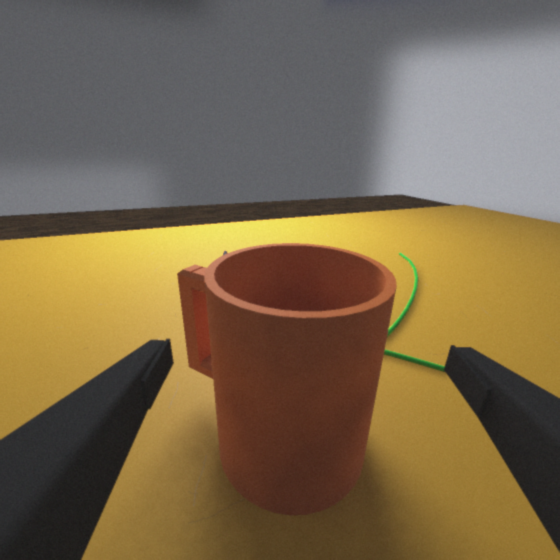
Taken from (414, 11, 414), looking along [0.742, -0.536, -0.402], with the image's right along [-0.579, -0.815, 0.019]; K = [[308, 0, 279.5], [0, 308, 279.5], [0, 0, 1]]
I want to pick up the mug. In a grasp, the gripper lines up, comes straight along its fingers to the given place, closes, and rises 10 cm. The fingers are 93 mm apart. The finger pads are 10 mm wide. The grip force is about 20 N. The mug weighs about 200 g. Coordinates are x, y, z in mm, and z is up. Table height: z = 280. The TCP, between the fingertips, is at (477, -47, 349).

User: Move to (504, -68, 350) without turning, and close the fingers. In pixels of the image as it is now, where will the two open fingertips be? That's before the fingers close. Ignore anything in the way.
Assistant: (199, 303) and (411, 307)

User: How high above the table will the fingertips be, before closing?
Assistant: 70 mm

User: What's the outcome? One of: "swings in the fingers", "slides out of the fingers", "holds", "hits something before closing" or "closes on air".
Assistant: holds
